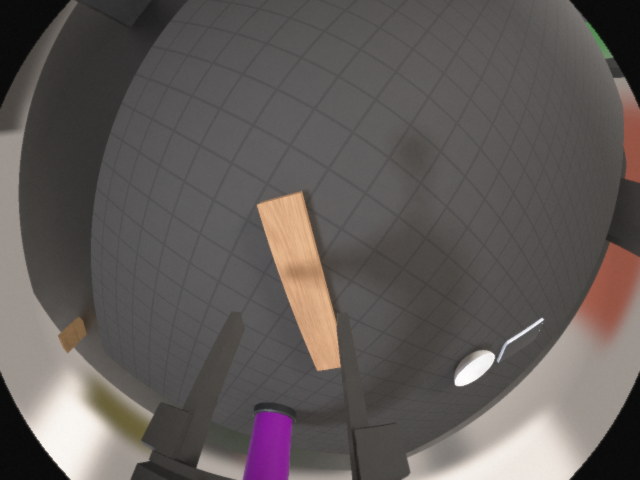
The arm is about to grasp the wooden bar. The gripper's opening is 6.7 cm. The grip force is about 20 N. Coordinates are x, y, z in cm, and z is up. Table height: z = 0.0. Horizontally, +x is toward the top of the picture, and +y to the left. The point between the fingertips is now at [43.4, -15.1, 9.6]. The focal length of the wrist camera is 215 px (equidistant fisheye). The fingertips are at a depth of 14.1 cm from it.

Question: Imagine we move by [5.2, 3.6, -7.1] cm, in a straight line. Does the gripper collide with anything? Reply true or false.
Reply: false
